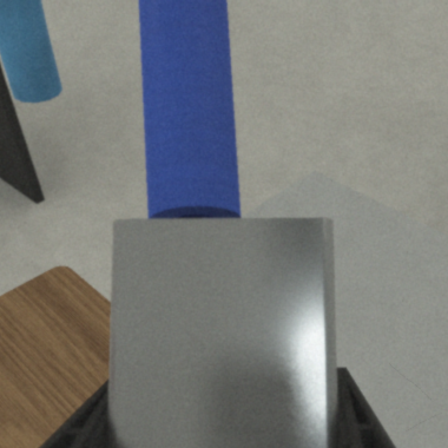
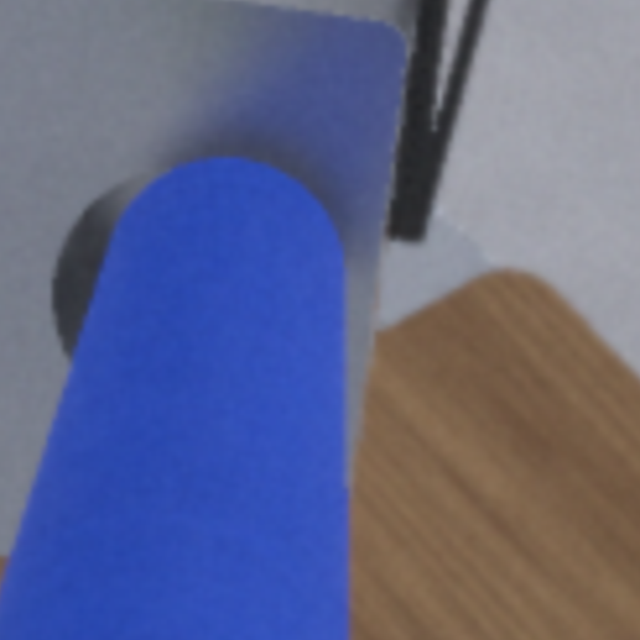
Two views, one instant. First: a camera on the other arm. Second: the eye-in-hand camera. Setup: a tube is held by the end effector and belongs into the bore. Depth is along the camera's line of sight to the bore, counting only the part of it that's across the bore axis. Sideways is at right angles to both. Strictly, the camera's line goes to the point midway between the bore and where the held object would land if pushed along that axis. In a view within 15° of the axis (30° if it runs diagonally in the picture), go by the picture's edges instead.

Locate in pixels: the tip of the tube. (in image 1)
(195, 220)

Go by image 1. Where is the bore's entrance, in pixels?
(212, 252)

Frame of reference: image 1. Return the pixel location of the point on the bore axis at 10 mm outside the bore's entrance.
(213, 213)

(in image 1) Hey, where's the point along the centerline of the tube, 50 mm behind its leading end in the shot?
(184, 27)

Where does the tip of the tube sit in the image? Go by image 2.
(225, 275)

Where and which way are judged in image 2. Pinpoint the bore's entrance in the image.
(188, 301)

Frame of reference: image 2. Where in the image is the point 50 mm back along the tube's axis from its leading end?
(200, 442)

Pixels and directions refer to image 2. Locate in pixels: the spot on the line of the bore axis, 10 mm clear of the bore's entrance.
(175, 329)

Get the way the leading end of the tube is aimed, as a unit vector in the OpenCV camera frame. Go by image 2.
[-0.03, -0.29, 0.96]

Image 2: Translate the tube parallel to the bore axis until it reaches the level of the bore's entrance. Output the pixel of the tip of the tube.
(232, 258)

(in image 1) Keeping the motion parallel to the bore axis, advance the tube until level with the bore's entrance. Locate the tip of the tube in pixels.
(195, 248)

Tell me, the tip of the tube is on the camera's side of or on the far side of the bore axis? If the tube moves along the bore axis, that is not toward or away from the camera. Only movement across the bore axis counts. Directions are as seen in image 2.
Camera's side

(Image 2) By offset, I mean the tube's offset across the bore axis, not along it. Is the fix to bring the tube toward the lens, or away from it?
Away from the lens, 5.6 mm.

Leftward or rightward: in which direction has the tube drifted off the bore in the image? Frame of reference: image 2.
Rightward

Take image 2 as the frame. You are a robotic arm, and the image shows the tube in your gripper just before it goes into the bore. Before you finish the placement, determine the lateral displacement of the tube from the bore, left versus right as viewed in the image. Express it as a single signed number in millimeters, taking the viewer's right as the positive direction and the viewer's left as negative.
+2.3 mm

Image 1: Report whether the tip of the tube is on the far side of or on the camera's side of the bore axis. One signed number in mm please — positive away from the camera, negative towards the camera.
-4.3

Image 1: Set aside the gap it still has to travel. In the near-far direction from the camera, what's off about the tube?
It's too near the camera.

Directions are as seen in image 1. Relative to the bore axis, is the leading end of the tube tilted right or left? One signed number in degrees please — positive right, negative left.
3
